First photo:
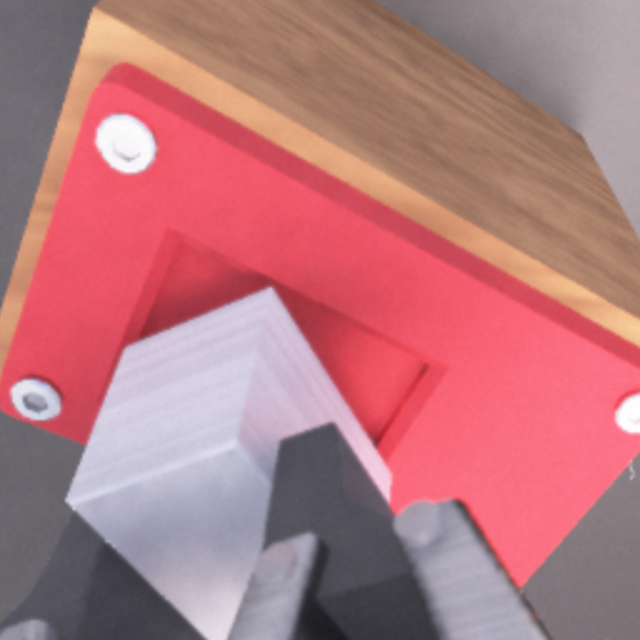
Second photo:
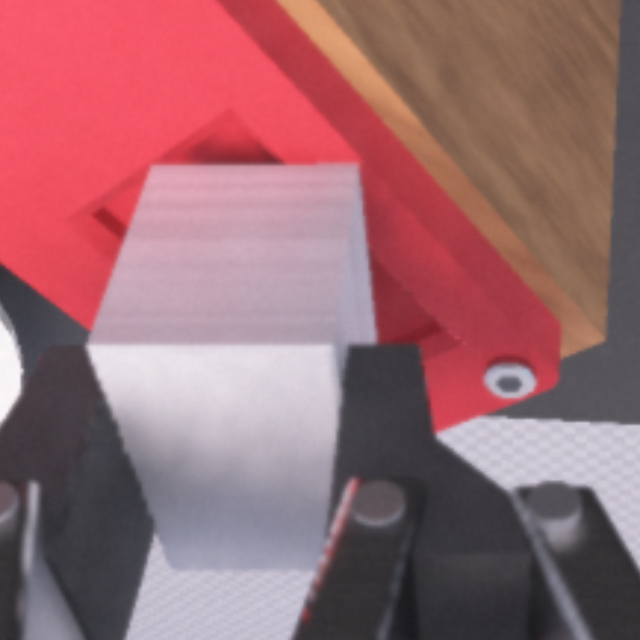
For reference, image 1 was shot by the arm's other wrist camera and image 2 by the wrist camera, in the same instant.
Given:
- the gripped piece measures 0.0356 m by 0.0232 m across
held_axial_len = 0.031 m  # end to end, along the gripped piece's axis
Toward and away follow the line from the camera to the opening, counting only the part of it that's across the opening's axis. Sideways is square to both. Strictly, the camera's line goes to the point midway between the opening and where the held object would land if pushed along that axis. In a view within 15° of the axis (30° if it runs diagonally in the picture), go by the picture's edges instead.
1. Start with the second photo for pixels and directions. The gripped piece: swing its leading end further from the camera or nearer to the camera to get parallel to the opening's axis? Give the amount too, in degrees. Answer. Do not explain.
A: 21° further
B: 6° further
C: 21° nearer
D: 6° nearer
D
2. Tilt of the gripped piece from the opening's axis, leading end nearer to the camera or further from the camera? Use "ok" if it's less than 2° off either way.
further
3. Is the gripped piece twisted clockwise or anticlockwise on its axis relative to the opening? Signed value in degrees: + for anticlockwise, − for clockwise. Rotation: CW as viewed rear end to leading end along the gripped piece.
-35
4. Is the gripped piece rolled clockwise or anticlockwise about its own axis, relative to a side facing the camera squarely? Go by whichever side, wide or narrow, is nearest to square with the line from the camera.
anticlockwise
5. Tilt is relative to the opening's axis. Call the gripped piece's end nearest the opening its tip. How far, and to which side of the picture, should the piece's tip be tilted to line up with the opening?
4° to the right
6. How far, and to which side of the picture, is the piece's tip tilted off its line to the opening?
4° to the left
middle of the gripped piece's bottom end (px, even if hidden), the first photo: (267,412)
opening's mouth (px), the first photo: (272,385)
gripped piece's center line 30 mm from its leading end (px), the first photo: (236,565)
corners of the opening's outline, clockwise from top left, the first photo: (176,246), (431,371), (349,497), (113,399)
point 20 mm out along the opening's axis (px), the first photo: (260,466)
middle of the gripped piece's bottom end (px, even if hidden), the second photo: (278,286)
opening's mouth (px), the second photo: (270,284)
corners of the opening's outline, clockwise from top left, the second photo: (85,225), (231,128), (442,340), (299,404)
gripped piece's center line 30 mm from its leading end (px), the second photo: (242,466)
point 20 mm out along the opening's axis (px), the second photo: (232,403)
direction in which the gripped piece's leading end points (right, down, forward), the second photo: [0.01, -0.74, 0.67]
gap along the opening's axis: 2.5 mm
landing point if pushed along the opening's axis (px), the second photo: (282,272)
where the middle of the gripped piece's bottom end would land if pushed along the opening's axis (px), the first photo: (268,402)
